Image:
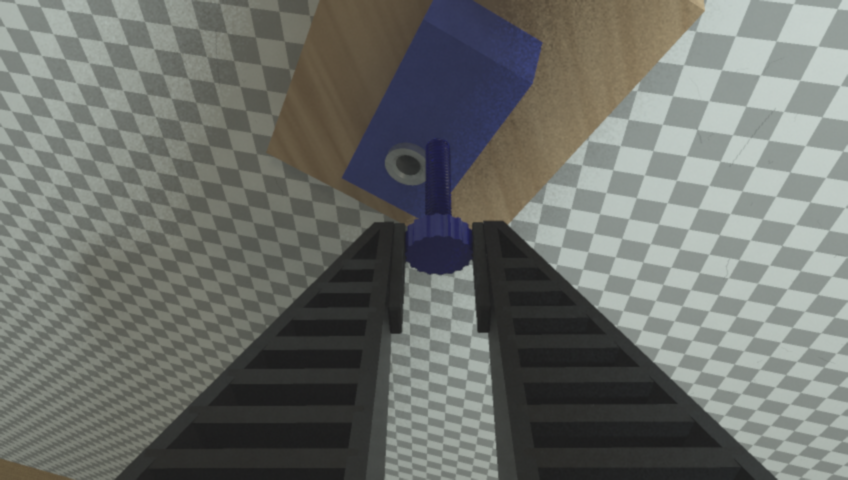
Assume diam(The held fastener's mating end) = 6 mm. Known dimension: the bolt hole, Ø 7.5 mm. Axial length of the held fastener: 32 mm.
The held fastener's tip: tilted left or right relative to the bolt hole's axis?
Left
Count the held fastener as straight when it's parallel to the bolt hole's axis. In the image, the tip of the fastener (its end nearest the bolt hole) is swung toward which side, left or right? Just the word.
left
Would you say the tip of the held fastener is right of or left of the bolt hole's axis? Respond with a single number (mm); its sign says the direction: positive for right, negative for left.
5.4
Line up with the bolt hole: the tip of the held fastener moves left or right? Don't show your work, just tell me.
Left
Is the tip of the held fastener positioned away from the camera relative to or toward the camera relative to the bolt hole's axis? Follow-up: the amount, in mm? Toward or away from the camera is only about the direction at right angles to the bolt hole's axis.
Toward, 25.8 mm
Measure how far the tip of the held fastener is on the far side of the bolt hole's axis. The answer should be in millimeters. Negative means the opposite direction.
-25.8
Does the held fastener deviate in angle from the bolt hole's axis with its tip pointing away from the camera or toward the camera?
Toward
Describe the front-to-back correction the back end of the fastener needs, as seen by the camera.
Leaning toward the camera
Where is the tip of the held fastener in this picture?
(437, 146)
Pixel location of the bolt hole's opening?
(407, 167)
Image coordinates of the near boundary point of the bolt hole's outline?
(410, 158)
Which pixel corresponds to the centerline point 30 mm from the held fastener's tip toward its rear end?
(438, 247)
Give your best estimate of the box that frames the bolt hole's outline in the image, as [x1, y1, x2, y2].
[394, 157, 419, 177]
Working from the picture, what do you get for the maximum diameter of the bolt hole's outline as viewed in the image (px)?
26 px
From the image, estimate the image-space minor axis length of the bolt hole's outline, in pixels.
19 px
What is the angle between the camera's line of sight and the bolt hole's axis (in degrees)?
43°
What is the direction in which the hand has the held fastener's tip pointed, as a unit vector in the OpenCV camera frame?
[0.01, -0.80, 0.60]
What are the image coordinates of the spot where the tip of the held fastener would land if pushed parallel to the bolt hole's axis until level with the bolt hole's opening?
(453, 106)
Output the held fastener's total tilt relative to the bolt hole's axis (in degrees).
15°
